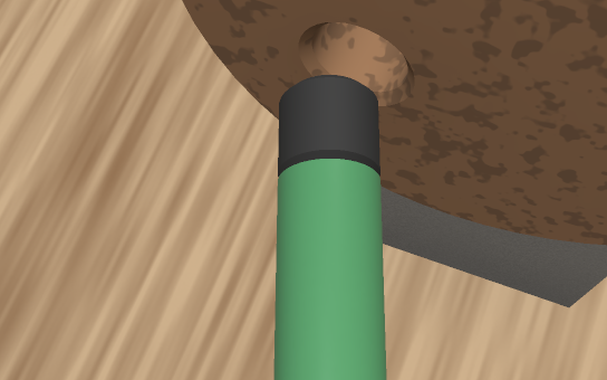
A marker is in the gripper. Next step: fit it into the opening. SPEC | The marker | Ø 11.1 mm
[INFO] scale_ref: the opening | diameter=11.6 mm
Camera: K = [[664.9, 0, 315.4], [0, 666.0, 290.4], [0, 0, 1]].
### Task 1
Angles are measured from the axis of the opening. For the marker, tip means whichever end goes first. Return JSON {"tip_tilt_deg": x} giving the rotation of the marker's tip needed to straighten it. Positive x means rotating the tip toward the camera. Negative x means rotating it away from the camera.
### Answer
{"tip_tilt_deg": 5}

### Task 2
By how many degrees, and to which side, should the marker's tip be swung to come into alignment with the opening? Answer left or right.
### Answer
21 degrees, right

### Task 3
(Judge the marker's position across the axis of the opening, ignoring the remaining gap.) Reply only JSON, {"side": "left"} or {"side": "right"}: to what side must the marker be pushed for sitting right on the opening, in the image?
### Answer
{"side": "right"}

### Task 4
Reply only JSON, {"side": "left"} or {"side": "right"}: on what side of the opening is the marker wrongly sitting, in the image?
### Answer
{"side": "left"}

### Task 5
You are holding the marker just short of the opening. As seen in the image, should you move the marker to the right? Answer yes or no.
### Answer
Yes
